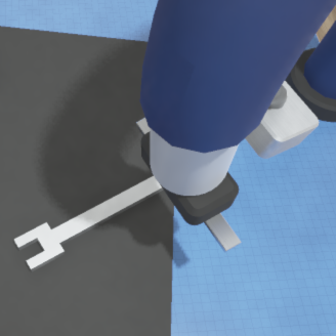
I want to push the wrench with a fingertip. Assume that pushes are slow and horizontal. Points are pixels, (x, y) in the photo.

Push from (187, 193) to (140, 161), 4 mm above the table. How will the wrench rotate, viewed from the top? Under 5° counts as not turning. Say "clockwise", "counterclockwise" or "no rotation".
counterclockwise
